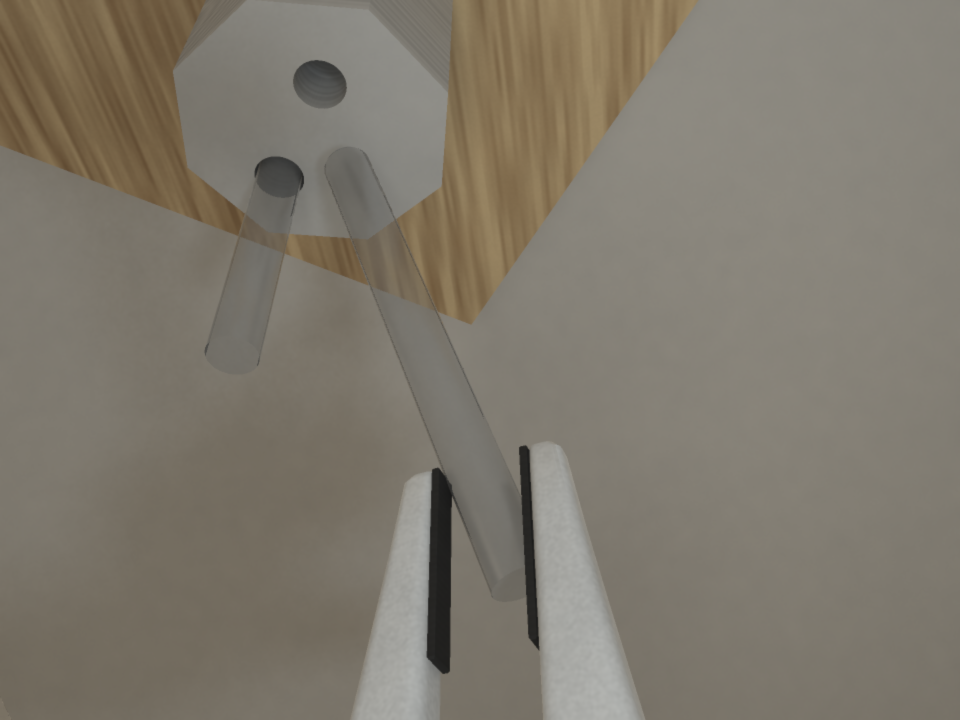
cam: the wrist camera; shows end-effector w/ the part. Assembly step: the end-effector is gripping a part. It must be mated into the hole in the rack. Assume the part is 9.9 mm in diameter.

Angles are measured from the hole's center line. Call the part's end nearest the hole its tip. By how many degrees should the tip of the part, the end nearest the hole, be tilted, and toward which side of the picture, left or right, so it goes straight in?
20° to the right
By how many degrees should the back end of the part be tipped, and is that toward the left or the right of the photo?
20°, toward the left.
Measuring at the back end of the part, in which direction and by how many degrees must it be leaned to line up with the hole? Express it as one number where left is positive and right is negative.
+20°
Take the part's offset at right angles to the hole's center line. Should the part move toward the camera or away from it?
toward
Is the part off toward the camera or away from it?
away
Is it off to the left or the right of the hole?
right
